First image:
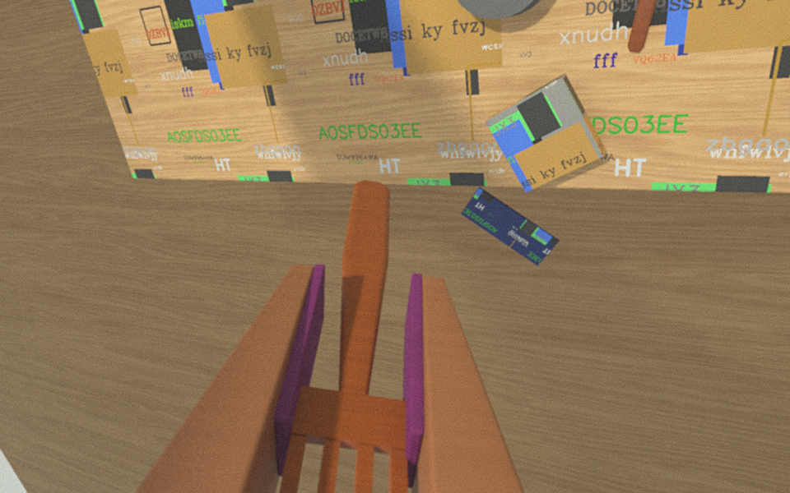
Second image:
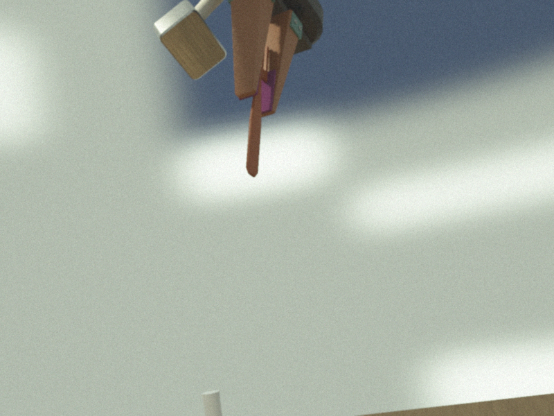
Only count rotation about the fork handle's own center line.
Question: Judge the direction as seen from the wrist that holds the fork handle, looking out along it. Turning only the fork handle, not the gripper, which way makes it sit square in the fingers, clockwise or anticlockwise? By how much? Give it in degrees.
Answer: 6° anticlockwise
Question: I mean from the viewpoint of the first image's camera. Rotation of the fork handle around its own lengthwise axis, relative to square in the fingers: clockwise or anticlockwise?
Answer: clockwise
